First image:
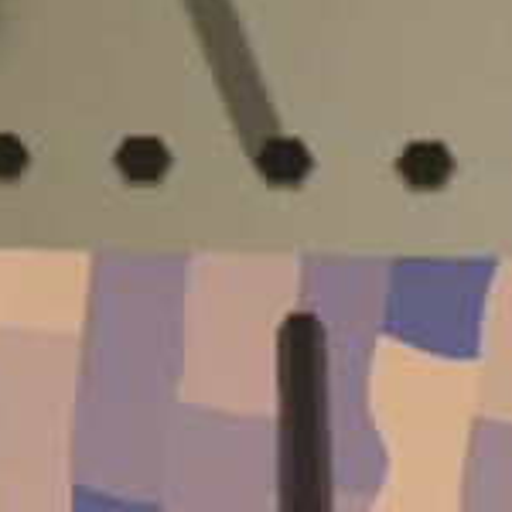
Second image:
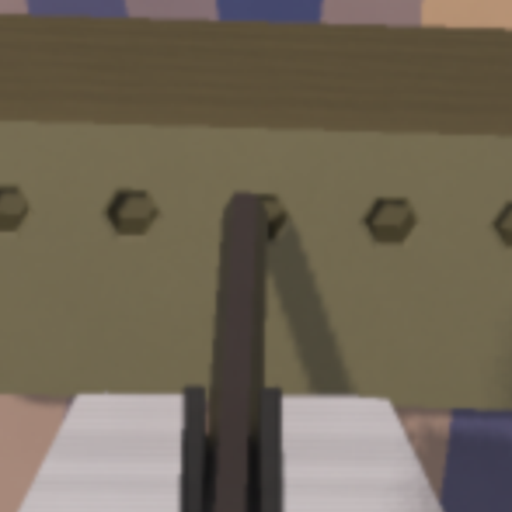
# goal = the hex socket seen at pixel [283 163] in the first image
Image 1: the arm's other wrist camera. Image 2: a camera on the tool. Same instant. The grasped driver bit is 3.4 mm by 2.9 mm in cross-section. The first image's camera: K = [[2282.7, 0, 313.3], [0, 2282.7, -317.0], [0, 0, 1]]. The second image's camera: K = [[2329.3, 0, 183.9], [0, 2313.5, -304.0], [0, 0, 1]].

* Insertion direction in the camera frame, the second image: [0.02, -0.17, 0.99]
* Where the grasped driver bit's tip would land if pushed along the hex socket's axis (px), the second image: [245, 151]
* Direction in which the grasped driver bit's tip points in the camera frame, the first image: [-0.02, -0.33, 0.95]
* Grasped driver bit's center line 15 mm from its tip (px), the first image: [304, 470]

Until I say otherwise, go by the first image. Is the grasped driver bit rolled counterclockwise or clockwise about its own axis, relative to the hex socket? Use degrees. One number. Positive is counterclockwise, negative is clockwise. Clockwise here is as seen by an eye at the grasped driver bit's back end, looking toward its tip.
1
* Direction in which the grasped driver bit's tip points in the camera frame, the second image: [0.04, -0.17, 0.98]
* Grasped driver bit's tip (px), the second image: [245, 210]
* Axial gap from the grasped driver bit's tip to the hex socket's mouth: 12 mm
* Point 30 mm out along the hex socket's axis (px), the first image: [277, 423]

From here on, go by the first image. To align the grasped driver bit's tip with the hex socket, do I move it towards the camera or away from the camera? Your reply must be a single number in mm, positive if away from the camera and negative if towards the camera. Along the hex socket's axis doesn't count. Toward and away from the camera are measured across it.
-6

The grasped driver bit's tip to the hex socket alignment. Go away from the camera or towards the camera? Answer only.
Towards
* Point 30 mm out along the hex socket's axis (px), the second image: [265, 393]
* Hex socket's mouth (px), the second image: [261, 219]
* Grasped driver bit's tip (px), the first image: [301, 328]
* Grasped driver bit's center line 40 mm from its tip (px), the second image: [232, 478]

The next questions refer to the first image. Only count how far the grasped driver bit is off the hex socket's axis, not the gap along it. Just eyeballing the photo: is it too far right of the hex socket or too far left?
It's too far right.

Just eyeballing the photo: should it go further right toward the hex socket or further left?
It should go further left.
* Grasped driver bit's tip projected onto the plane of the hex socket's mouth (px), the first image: [302, 231]
